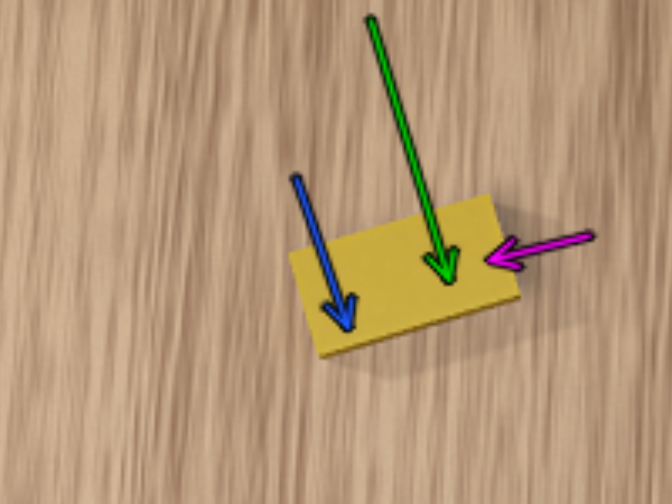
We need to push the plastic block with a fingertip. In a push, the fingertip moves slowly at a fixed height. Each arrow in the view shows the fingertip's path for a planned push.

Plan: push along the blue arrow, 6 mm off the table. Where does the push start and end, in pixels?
From (296, 178) to (348, 327)

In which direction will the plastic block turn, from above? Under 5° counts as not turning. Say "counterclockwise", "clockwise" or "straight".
counterclockwise
